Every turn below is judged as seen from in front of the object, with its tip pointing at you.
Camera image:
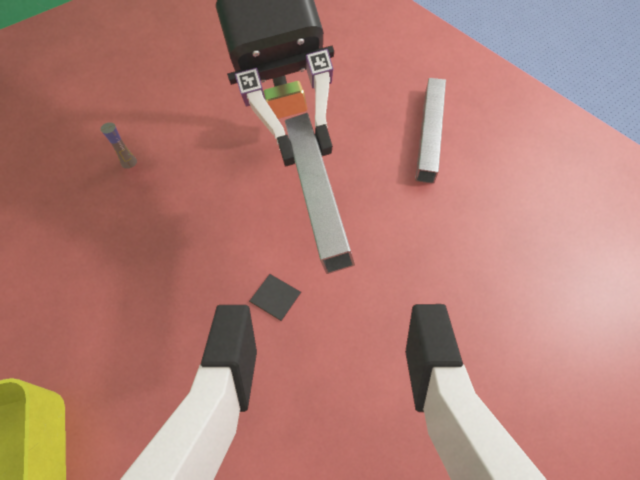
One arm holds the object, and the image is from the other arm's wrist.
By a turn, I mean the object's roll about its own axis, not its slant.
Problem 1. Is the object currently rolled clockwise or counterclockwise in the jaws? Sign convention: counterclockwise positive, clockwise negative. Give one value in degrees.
6
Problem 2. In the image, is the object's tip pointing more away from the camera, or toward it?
Toward
